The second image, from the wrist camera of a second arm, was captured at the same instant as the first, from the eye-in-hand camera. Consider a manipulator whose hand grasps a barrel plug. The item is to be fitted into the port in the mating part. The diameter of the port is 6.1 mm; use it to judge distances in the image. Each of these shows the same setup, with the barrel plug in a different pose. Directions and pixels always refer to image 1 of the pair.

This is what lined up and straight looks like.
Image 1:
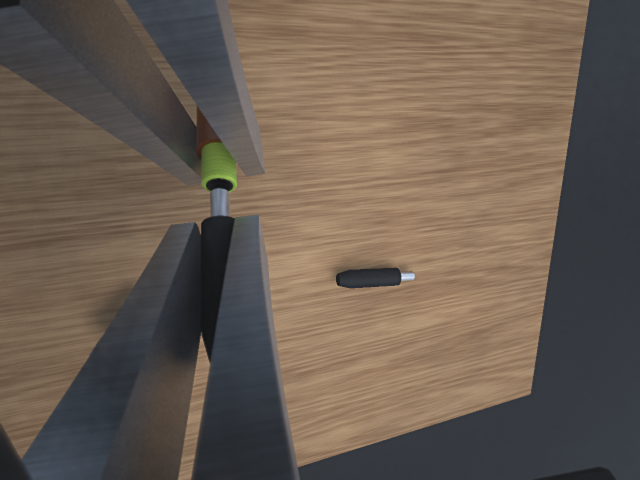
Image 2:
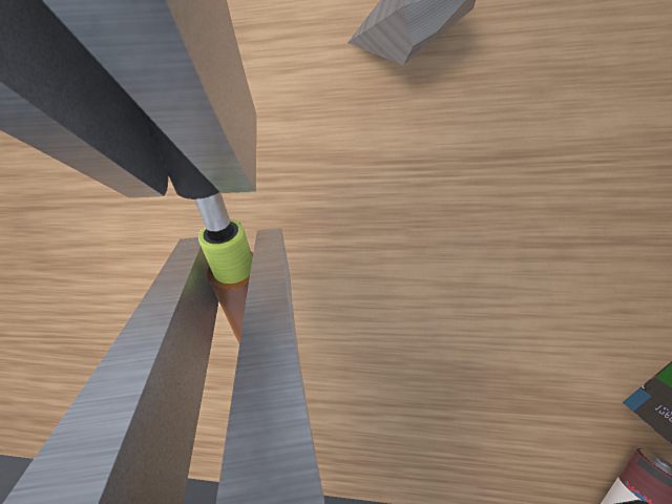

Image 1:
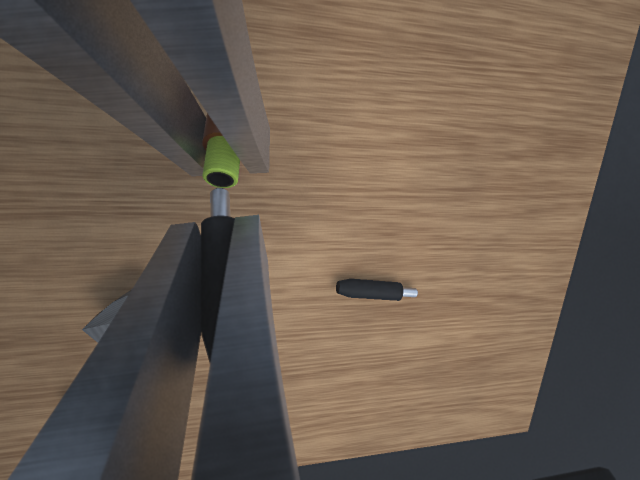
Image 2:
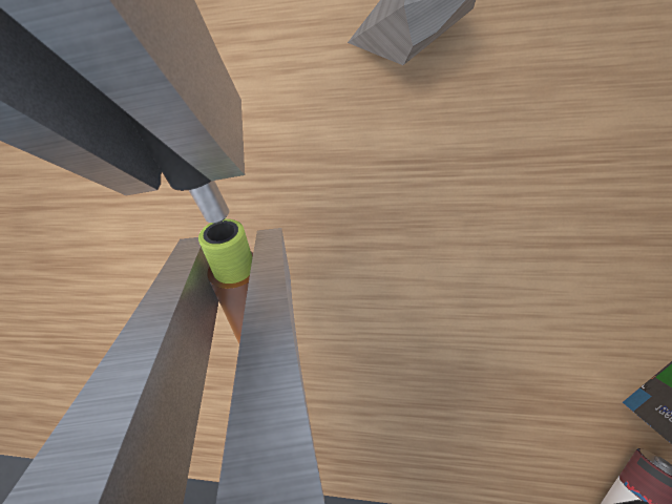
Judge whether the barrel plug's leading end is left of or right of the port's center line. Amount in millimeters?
right, 0.3 mm

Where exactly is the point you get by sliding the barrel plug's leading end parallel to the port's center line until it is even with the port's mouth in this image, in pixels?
(221, 182)

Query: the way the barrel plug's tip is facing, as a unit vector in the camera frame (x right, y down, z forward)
[-0.14, -0.91, 0.39]

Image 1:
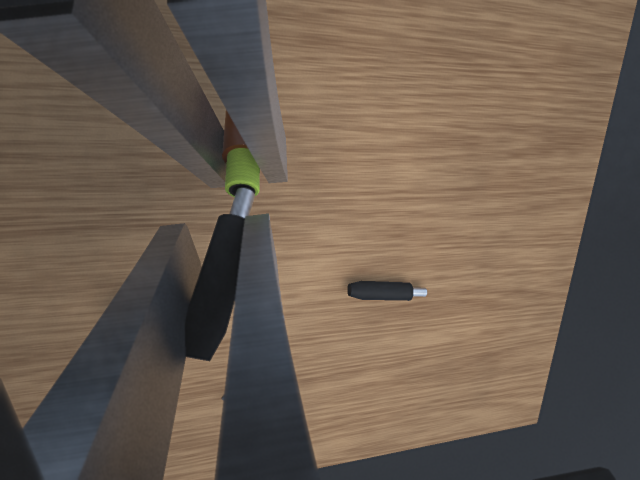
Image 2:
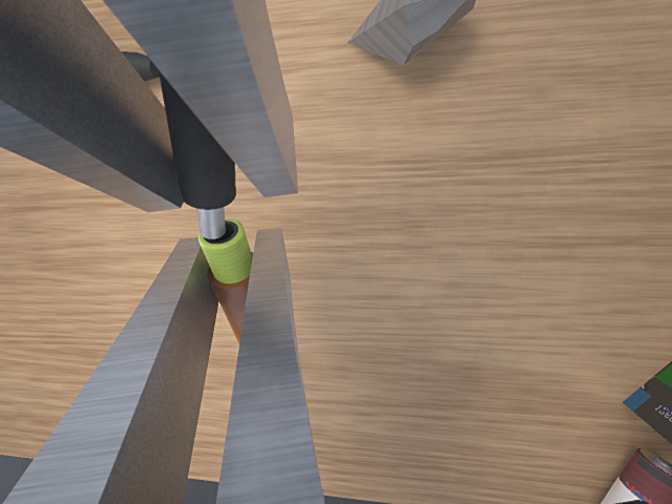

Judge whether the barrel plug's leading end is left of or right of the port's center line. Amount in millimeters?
right, 1.3 mm

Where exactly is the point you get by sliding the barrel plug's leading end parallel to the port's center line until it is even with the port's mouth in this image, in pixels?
(246, 189)

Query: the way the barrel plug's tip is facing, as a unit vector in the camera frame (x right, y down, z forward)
[0.16, -0.90, 0.41]

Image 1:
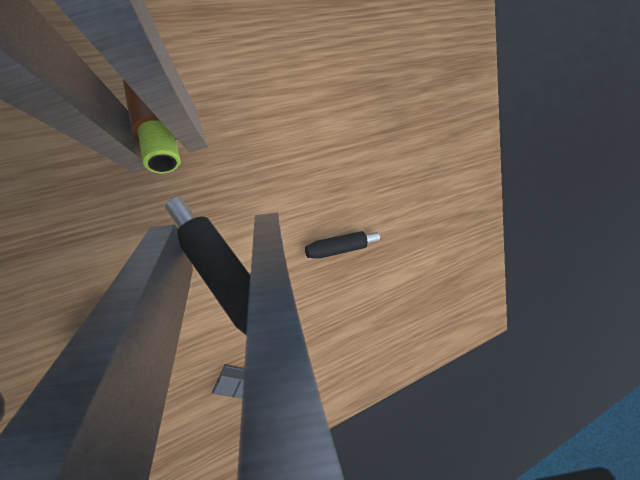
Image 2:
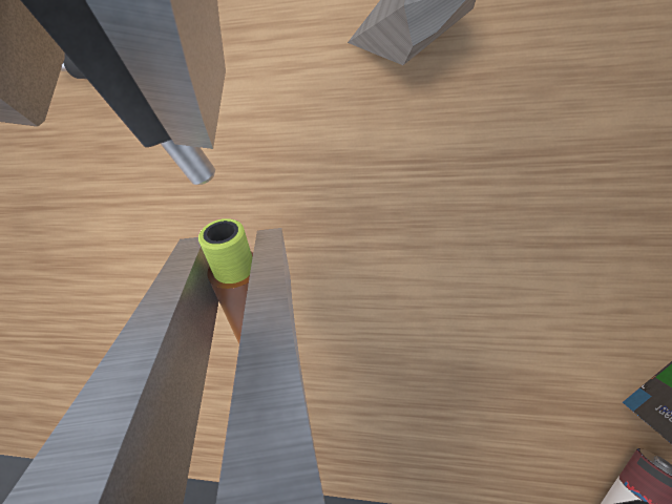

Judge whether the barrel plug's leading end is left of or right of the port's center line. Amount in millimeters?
right, 0.6 mm

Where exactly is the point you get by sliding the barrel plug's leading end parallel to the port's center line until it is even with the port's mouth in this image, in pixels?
(165, 167)

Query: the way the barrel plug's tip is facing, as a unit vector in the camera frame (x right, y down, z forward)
[-0.63, -0.73, 0.27]

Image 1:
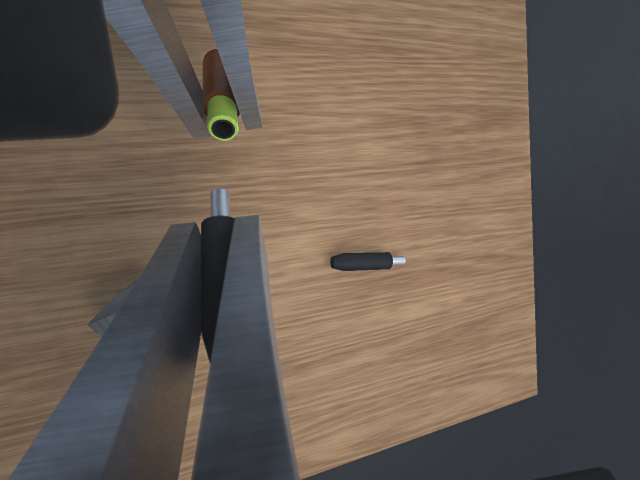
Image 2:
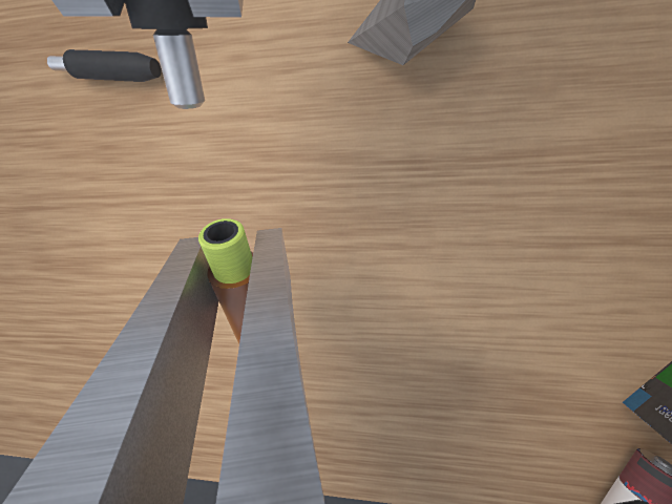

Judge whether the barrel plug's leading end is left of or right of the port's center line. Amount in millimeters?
left, 2.0 mm

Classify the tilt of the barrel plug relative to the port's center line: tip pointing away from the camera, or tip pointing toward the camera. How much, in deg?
toward, 11 deg

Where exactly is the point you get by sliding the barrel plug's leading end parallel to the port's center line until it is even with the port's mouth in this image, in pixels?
(217, 131)

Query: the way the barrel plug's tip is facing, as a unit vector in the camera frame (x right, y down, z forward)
[-0.14, -0.91, 0.39]

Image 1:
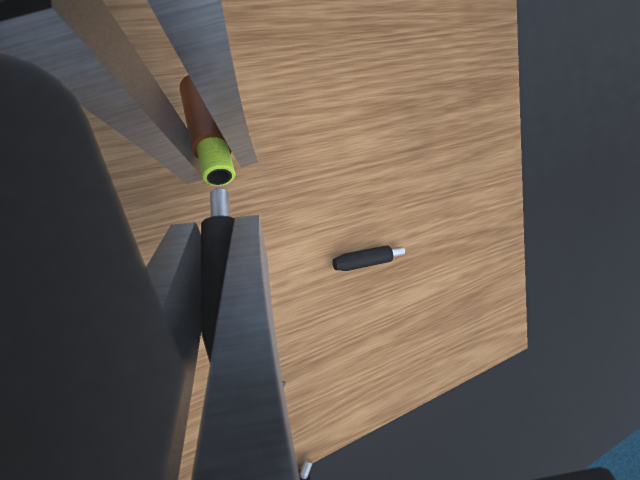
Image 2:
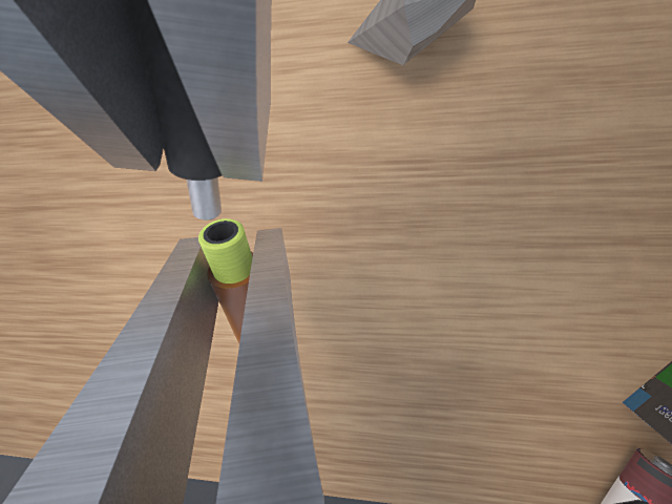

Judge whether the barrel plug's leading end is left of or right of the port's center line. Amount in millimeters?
left, 0.9 mm

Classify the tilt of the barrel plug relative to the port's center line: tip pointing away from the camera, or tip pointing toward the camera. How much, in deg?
toward, 3 deg

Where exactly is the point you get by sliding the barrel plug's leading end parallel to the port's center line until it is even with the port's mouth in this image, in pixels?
(214, 169)

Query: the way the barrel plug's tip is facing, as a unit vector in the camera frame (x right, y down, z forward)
[-0.14, -0.91, 0.39]
